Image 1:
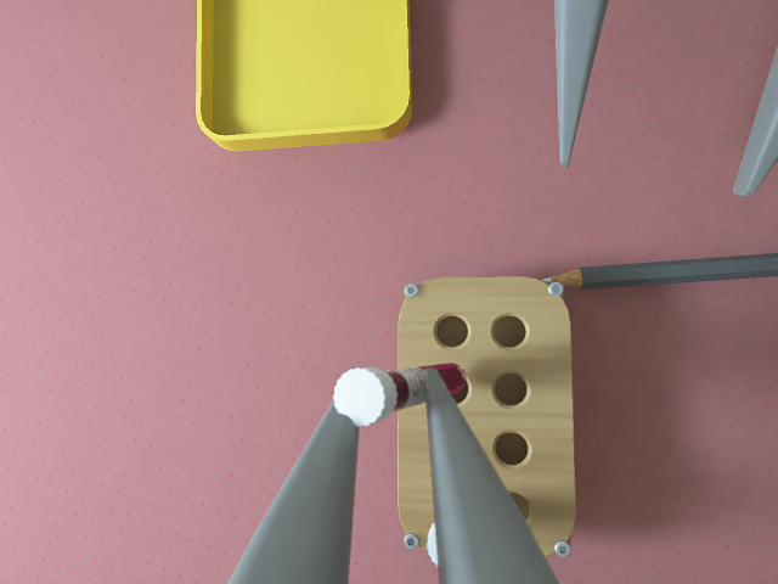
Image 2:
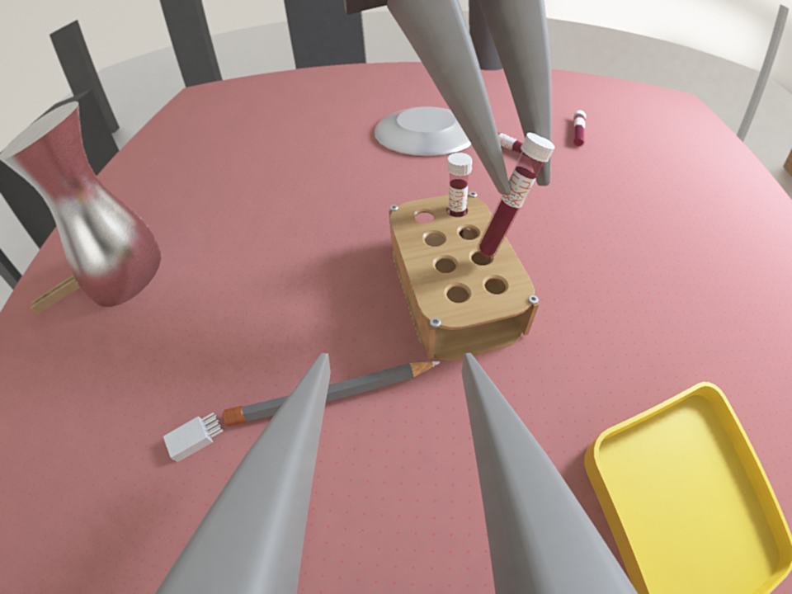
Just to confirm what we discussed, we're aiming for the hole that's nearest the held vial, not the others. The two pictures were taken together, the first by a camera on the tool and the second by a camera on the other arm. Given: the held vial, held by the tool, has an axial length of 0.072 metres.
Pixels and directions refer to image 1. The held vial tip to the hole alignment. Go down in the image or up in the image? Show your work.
Tip at (451, 378), hole at (452, 388)
Gap along the axis ≈ 9.1 mm
Pushed straight in, it lands at (452, 376)
Its miss has a component of 12.1 px up in the image
Scale that way ≈ 2.58 px/mm
Offset = 12.1 / 2.58 = 4.7 mm
=> down
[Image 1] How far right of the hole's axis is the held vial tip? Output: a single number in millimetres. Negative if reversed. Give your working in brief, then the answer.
Tip at (451, 378), hole at (452, 388)
Gap along the axis ≈ 9.1 mm
Pushed straight in, it lands at (452, 376)
Its miss has a component of 0.0 px left
Scale that way ≈ 2.57 px/mm
Offset = 0.0 / 2.57 = 0.0 mm
=> 0.0
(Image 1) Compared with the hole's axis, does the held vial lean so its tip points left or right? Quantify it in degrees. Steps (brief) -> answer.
Tip at (451, 378)
50 mm back along its center line: (395, 389)
If it were straight, that would be at (448, 389)
The difference has a component of 53.0 px left
At about 3.47 px/mm, that's 53.0 / 3.47 = 15.3 mm
Its rear end leans asin(15.3 / 50) = 18° that way, so its tip points right
=> 18° right
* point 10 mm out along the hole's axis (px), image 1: (452, 391)
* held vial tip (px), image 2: (486, 251)
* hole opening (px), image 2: (481, 256)
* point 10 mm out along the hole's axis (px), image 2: (483, 244)
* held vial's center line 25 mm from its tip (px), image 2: (503, 216)
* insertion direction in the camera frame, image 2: [0.05, 0.63, 0.78]
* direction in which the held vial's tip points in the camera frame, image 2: [-0.24, 0.67, 0.70]
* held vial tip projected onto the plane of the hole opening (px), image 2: (484, 262)
